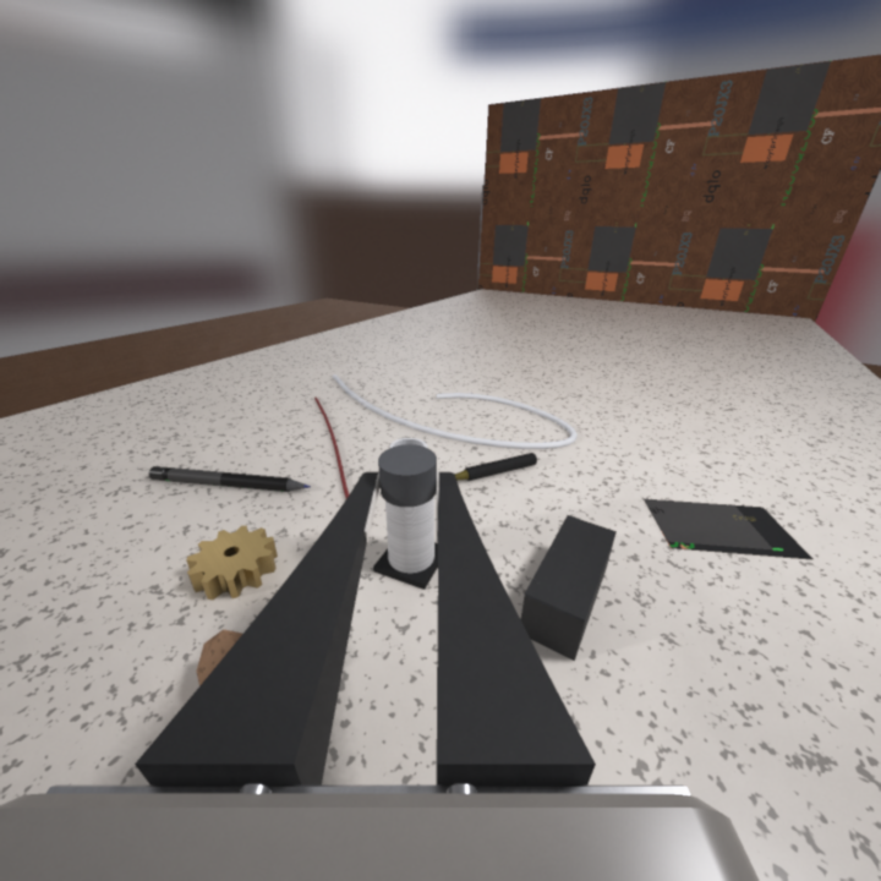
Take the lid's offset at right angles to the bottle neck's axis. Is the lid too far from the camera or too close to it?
Too close to the camera, by 44.4 mm.

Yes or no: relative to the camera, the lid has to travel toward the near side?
No
